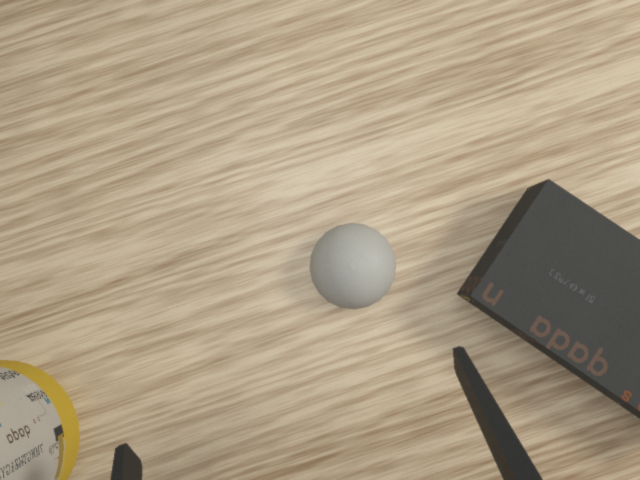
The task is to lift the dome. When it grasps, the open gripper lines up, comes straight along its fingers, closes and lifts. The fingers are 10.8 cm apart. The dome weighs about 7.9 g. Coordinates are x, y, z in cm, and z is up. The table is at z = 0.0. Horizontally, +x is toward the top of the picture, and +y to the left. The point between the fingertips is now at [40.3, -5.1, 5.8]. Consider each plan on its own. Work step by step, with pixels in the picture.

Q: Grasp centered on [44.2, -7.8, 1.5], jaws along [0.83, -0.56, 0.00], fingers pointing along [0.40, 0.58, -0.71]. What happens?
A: Open fingertips: [290, 394] and [440, 172]
Their height above the table: 1.5 cm
Way in: clear.
The fingers overlap it by 0.3 cm from their tips.
They meet a corner or a slope.
That's too steep for friction to hold.
Answer: It slips out as the fingers close.

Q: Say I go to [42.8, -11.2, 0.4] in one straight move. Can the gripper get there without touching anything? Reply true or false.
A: Path of the gripper's tip: [294, 404] to [445, 315]
Height above the table: 5.8 cm to 0.4 cm
After 4.9 cm, a finger hits the box at [525, 318].
Answer: false
